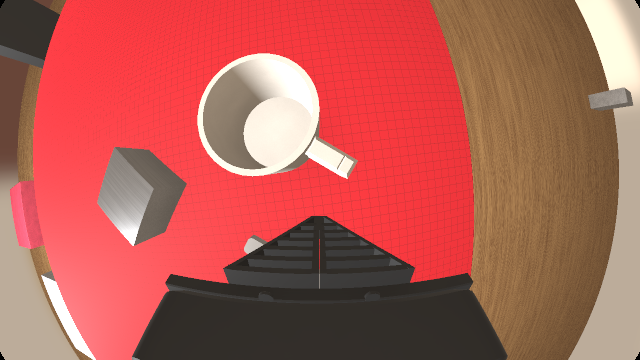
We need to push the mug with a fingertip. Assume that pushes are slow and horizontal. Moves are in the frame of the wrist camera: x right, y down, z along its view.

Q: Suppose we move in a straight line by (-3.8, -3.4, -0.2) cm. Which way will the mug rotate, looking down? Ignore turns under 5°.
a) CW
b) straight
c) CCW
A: a

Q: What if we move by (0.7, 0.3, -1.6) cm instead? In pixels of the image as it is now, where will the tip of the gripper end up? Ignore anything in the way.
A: (334, 236)

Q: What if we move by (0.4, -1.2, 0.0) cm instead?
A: (326, 201)
